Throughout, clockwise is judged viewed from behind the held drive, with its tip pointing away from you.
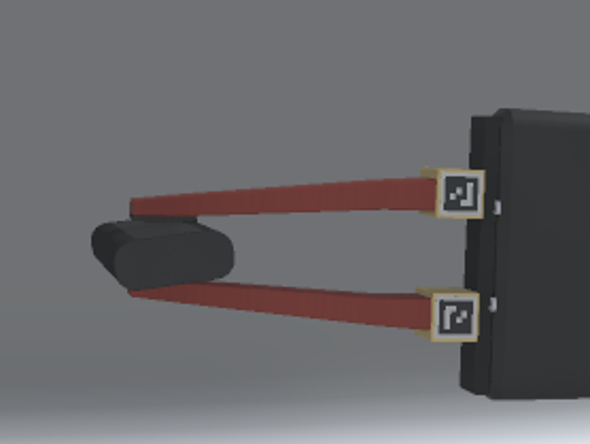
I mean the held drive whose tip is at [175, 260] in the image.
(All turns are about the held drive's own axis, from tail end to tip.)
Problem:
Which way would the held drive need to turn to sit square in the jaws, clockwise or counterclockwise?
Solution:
Counterclockwise
